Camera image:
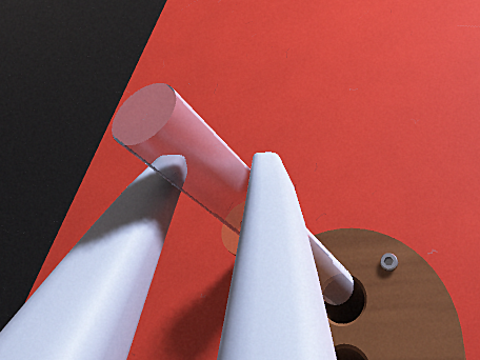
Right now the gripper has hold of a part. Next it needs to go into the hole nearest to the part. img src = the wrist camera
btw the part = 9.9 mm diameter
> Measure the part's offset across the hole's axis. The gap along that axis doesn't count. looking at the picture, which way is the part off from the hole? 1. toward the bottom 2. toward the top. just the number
1
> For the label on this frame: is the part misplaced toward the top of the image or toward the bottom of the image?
Bottom
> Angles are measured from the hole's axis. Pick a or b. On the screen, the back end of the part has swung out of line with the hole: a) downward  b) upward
a
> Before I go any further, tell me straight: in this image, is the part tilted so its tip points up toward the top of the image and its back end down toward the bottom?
Yes
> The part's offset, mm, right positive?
2.1 mm
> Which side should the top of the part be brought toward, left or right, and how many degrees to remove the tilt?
Right, 4°
